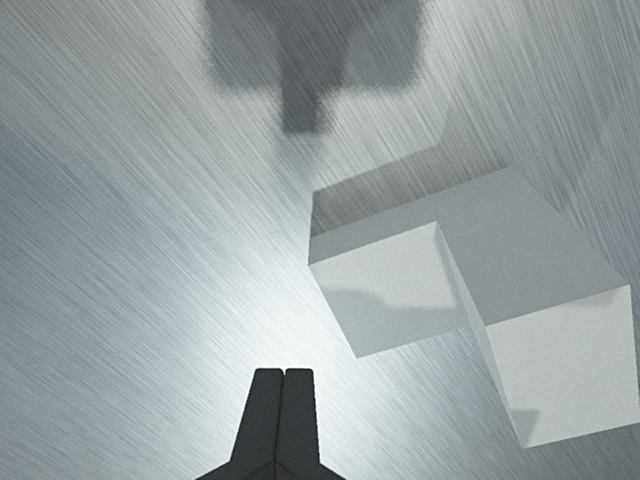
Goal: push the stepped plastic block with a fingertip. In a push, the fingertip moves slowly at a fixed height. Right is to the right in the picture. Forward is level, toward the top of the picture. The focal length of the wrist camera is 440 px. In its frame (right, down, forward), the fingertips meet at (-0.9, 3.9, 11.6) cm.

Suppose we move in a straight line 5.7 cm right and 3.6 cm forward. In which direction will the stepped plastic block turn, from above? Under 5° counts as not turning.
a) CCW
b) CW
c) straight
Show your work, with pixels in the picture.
The push goes from (285, 386) to (534, 278).
In the picture, it goes mostly right.
The center of mass is at (474, 288). Projected to the push's height, it's at (508, 359).
The push's line passes above the center of mass.
Pushing right, above the center of mass, turns it clockwise.
Answer: b
